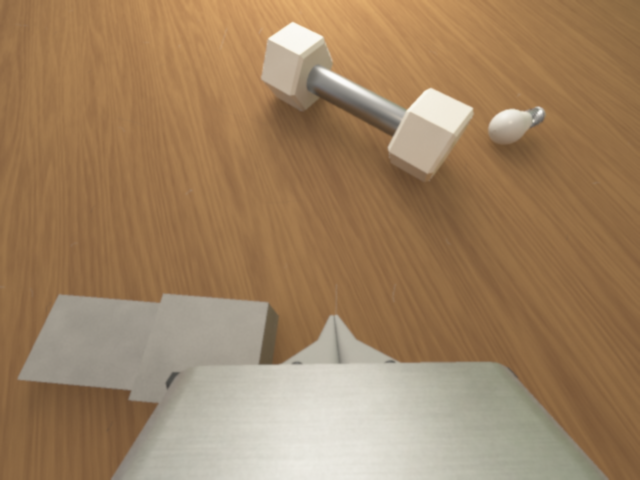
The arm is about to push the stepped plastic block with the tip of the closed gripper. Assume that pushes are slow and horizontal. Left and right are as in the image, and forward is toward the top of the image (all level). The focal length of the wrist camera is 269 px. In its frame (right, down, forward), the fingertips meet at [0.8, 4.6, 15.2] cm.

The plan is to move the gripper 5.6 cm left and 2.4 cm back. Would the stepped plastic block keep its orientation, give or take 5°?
No.

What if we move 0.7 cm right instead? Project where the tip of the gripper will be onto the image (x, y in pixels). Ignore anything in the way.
[345, 322]

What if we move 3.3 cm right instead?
[391, 322]

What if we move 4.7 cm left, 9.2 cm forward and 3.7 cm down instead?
[272, 213]

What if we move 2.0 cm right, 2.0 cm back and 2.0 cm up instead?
[379, 360]
